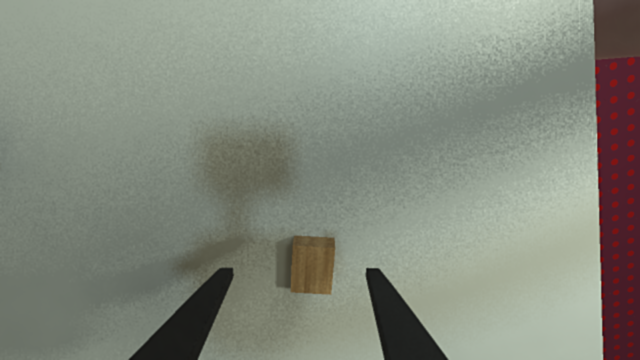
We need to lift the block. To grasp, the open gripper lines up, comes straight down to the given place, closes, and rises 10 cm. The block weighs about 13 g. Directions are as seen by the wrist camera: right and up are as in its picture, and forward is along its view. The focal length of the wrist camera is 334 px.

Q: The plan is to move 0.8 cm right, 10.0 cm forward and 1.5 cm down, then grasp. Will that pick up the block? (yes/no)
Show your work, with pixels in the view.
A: Open fingertips: (276, 255) and (358, 255)
Their height above the table: 0.6 cm
Way in: clear.
The fingers overlap it by 1.1 cm from their tips.
Width at the pads: 3.1 cm
Once gripped, the pads press on it head-on.
Weight: about 13 g
Center of mass: (312, 264), 0.7 cm horizontally from the middle of where it's gripped
The pads can hold that.
Answer: yes

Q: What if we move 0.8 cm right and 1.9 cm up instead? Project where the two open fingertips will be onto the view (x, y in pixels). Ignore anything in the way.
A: (249, 232) and (382, 232)

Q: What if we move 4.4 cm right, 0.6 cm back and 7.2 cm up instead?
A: (324, 120) and (461, 120)

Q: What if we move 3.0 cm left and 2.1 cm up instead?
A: (172, 228) and (304, 228)

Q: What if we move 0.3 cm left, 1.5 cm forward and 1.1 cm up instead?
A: (235, 242) and (356, 242)
